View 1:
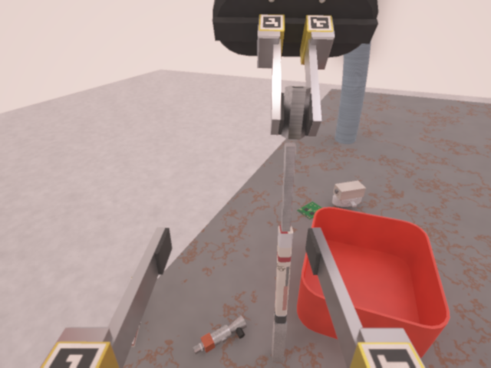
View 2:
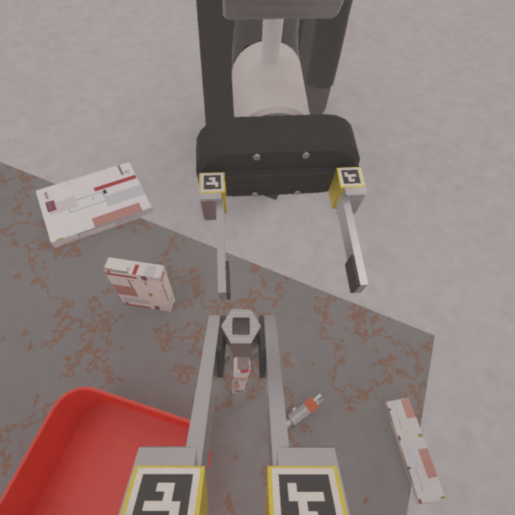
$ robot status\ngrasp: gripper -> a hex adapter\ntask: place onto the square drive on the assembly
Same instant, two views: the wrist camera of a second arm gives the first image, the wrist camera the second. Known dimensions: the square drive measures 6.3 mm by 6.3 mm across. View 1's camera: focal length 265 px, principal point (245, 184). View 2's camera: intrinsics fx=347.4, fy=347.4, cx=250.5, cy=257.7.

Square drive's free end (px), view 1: (290, 144)
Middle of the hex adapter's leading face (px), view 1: (293, 136)
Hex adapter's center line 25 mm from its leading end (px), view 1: (297, 95)
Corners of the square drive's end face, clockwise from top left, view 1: (284, 143), (294, 142), (296, 146), (285, 146)
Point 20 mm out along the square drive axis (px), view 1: (292, 112)
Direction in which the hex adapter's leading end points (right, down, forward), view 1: [-0.02, 0.89, 0.46]
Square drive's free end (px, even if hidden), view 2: (245, 338)
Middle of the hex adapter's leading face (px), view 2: (242, 342)
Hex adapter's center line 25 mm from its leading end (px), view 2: (241, 328)
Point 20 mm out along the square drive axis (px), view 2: (247, 326)
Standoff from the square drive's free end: 4.3 mm
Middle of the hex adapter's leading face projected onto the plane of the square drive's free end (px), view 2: (242, 345)
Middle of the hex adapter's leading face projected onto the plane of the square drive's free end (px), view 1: (292, 143)
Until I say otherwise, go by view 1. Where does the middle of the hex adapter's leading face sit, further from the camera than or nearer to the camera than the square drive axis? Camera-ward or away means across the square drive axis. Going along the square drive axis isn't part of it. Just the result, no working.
Further
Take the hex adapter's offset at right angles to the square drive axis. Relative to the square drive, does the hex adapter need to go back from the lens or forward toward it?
Forward toward the lens, 3.1 mm.
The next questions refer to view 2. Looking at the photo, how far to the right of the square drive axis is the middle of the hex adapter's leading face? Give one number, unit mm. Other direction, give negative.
-1.6
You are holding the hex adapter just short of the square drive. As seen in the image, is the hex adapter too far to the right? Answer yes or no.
No
